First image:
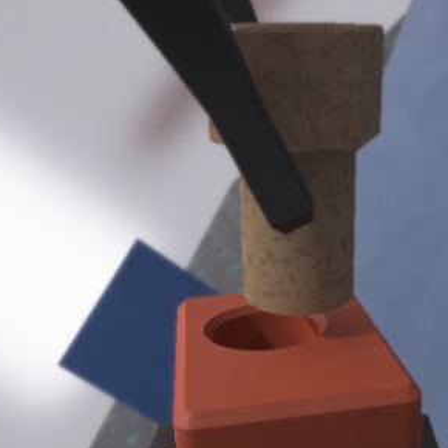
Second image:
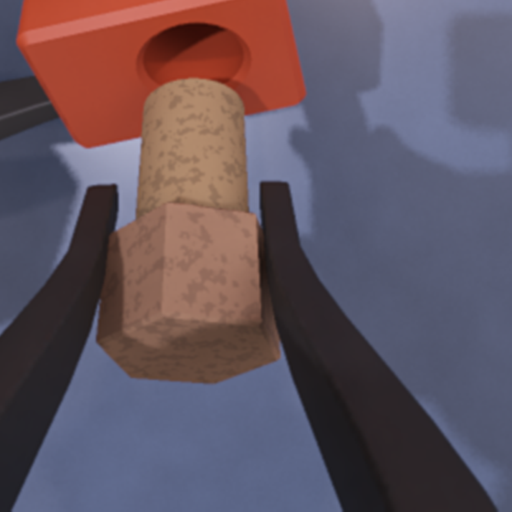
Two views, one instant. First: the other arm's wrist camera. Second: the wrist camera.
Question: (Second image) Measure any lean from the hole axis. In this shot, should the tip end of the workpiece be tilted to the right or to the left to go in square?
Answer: It should be tilted to the left.
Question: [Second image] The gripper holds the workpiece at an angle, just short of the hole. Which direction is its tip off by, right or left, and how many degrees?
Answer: Right, 4 degrees
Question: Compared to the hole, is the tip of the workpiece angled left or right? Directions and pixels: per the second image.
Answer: Right.
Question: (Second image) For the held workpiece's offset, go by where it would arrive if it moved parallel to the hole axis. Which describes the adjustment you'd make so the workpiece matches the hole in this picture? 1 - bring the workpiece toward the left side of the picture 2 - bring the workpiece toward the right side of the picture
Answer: 2
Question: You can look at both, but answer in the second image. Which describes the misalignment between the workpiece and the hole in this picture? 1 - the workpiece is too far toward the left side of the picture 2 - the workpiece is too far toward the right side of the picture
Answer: 1
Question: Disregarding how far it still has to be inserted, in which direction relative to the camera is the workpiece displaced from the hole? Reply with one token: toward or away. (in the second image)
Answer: away
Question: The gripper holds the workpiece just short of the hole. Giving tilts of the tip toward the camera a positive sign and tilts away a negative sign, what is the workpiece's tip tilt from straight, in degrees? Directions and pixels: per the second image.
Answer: +2°
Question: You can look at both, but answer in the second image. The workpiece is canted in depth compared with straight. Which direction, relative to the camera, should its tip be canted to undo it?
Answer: Away from the camera
